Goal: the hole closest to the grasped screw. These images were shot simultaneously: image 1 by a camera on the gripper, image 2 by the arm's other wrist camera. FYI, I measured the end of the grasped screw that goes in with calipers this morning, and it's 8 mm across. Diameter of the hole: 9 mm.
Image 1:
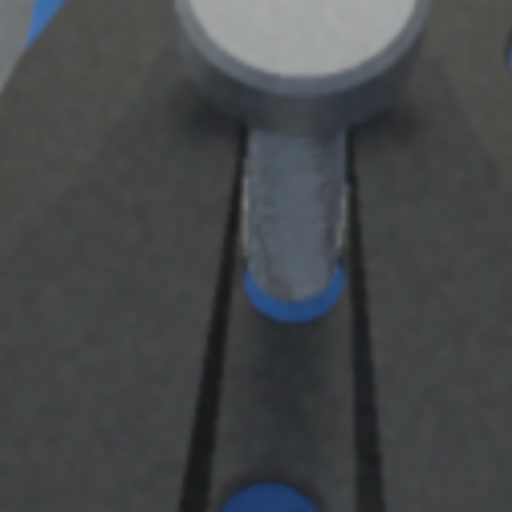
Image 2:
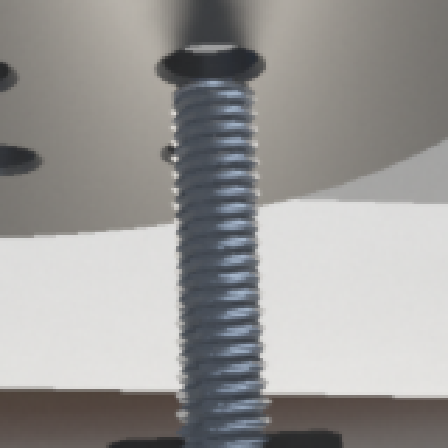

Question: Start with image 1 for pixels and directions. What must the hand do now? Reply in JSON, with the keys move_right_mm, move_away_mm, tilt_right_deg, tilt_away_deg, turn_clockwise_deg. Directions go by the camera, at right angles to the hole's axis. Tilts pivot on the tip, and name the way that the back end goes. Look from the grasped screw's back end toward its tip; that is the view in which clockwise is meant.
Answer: {"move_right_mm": 0.1, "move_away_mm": -0.1, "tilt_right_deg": -1, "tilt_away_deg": 0, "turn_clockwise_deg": 0}
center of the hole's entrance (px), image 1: [293, 271]
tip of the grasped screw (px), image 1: [292, 261]
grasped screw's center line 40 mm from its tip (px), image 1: [299, 66]
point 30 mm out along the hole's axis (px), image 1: [292, 141]
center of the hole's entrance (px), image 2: [210, 67]
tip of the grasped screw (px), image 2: [213, 92]
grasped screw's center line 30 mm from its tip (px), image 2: [223, 424]
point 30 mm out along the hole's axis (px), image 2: [226, 393]
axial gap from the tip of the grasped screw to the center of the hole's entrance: 2.5 mm
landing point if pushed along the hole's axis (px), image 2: [211, 68]
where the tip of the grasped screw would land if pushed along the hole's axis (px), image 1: [292, 270]
